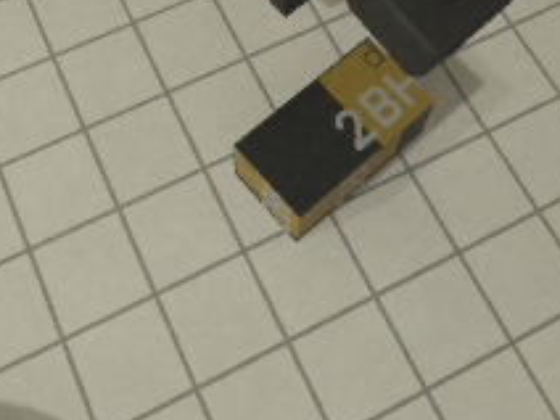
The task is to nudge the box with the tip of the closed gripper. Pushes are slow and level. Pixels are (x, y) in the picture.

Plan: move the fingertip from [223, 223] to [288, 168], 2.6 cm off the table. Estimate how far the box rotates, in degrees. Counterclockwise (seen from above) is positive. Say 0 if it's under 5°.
0
